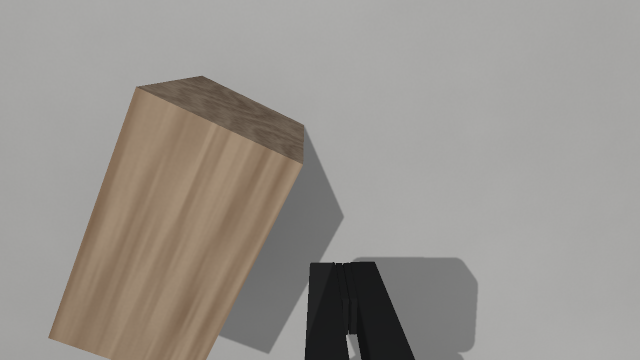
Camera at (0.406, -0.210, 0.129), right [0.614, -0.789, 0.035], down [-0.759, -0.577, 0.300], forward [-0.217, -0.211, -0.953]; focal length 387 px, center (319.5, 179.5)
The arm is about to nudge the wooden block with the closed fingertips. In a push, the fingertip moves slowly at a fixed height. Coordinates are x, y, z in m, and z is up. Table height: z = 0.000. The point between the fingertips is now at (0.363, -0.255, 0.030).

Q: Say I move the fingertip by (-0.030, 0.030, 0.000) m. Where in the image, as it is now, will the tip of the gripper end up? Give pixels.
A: (198, 297)

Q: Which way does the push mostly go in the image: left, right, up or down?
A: left

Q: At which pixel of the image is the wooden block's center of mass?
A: (197, 213)

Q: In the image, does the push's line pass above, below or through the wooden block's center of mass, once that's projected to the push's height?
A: Below it

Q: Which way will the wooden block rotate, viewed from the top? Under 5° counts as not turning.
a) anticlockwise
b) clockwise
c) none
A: b

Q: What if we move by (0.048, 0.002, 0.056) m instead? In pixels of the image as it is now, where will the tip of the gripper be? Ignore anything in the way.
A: (606, 243)
